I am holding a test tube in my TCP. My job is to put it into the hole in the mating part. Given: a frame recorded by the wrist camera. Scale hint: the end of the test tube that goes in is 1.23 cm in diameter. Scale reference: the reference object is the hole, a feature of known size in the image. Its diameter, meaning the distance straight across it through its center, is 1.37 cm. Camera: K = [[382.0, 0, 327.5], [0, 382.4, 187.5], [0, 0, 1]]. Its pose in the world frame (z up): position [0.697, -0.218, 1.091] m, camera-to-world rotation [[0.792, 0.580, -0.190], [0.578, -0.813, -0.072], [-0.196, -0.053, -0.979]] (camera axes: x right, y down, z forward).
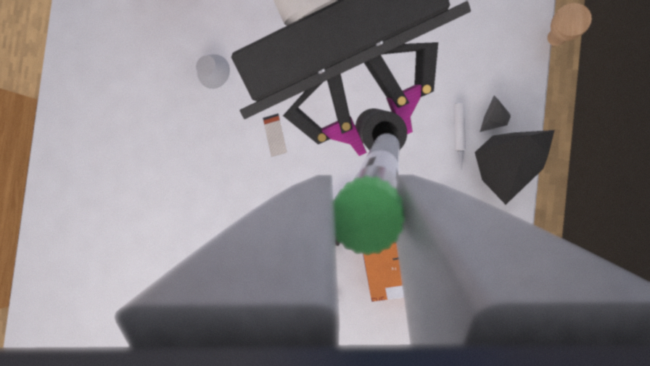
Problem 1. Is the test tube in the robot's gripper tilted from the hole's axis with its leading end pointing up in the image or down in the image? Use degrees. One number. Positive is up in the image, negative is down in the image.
+1
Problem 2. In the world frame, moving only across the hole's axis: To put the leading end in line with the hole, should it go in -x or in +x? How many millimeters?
0 mm
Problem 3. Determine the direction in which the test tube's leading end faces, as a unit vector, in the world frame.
[-0.17, 0.24, -0.96]
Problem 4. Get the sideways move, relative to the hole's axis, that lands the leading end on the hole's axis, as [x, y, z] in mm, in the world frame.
[0.3, 4.5, 0.4]
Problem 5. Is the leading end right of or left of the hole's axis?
Left
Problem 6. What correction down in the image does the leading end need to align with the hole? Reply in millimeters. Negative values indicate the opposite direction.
-4
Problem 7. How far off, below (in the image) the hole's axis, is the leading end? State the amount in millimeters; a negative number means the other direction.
+4
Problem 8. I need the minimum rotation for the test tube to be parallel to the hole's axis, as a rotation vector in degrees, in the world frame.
[-6, 9, 3]
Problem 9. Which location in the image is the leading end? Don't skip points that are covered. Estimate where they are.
[386, 146]
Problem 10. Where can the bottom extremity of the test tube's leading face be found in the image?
[386, 158]
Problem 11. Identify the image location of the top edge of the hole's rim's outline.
[385, 121]
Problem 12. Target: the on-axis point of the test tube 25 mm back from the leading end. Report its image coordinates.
[384, 155]
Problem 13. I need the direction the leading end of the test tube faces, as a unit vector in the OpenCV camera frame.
[0.19, -0.24, 0.95]
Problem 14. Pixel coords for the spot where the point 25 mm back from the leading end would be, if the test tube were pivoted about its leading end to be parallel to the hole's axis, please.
[396, 154]
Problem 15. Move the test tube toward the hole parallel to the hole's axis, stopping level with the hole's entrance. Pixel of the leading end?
[379, 140]
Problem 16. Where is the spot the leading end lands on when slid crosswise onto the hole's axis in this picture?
[392, 139]
